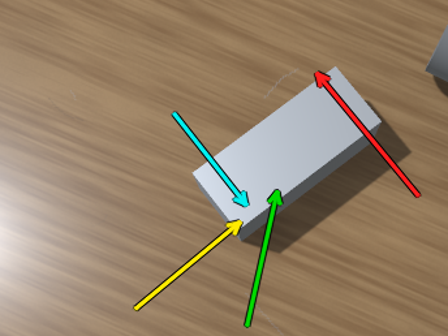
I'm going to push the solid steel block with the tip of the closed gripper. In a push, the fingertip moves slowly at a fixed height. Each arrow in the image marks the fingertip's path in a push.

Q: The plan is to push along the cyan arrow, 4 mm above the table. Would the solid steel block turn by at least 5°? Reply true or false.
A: true
